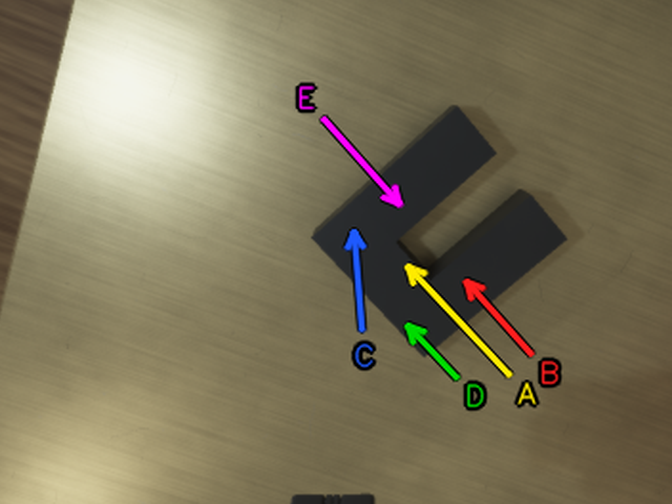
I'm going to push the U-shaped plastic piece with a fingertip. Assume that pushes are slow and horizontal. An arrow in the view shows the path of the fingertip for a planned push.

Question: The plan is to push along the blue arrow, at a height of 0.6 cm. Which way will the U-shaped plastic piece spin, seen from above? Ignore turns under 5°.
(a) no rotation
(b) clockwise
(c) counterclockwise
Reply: b
